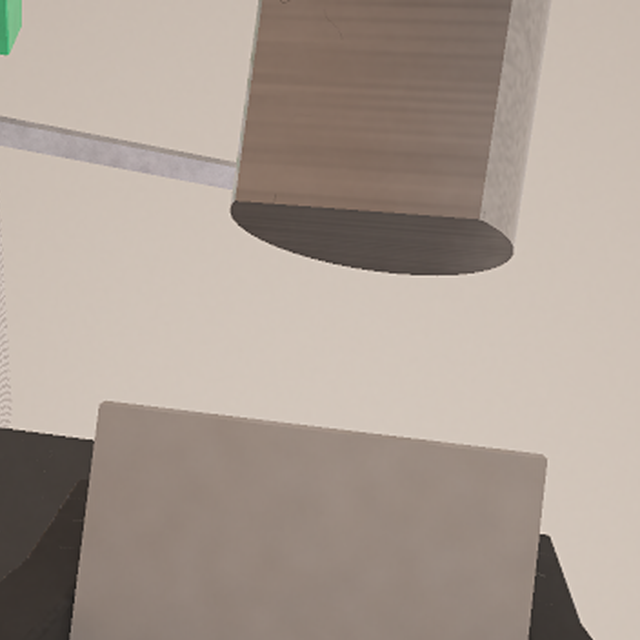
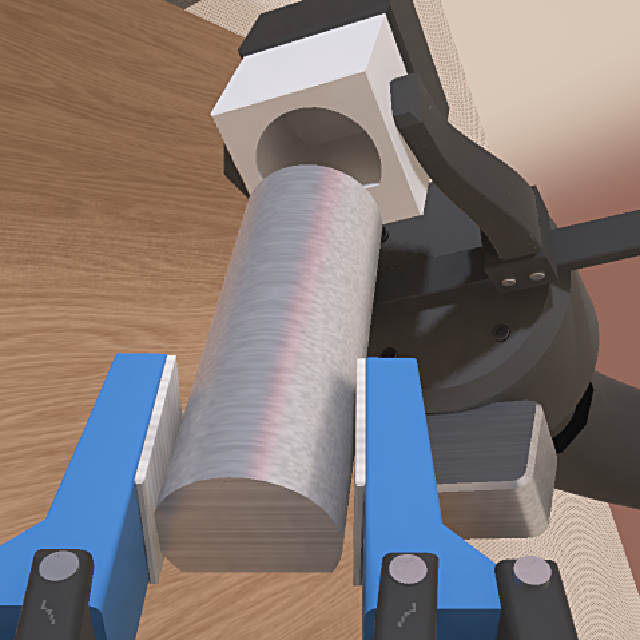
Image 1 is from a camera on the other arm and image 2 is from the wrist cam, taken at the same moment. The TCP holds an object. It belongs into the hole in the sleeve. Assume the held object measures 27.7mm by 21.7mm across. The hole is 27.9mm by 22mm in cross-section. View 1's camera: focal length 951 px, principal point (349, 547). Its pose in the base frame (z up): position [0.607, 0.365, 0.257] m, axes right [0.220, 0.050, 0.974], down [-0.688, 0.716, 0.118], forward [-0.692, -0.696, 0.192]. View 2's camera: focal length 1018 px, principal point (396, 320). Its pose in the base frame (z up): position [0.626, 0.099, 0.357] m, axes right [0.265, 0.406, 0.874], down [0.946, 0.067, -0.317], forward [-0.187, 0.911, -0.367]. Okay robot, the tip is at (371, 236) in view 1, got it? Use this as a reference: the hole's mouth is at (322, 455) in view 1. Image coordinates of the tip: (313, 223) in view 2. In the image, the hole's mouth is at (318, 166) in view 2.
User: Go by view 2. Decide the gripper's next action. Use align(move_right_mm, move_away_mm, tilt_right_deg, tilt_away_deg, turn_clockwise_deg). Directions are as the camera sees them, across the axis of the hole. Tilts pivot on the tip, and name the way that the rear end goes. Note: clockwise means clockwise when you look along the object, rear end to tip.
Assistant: align(-3.1, -0.2, -4, -3, -15)
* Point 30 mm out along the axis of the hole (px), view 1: (357, 156)
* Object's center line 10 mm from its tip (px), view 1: (386, 132)
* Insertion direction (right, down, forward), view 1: [-0.12, 0.99, -0.03]
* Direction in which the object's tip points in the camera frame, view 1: [-0.14, 0.99, 0.05]
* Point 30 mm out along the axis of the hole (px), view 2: (291, 239)
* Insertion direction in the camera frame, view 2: [0.11, -0.60, 0.79]
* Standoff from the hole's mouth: 21.5 mm
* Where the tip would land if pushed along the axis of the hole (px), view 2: (331, 171)
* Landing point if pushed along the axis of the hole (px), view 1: (346, 455)

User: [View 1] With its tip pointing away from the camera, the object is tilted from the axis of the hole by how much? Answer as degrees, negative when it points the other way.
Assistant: 5

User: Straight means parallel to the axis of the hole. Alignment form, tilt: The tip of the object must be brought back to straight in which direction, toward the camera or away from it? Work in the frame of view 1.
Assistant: The tip must be brought back 5° toward the camera.
